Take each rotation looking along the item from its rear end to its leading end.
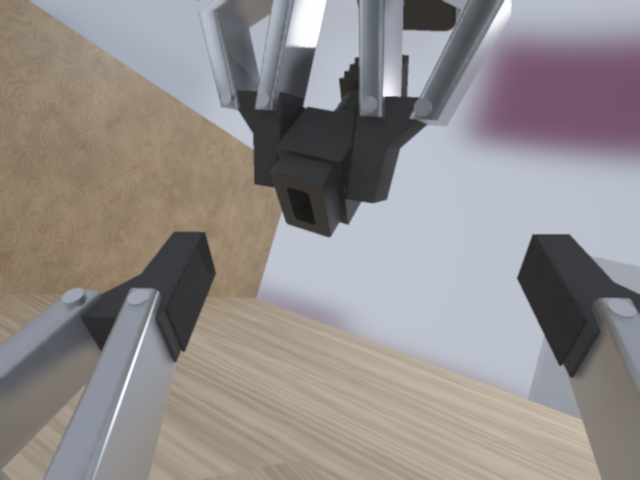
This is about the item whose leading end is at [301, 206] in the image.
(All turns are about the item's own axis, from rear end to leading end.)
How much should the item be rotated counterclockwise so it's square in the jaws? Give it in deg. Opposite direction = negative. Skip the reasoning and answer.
-5
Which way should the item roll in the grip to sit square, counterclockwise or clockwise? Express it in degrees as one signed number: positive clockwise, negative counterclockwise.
+5
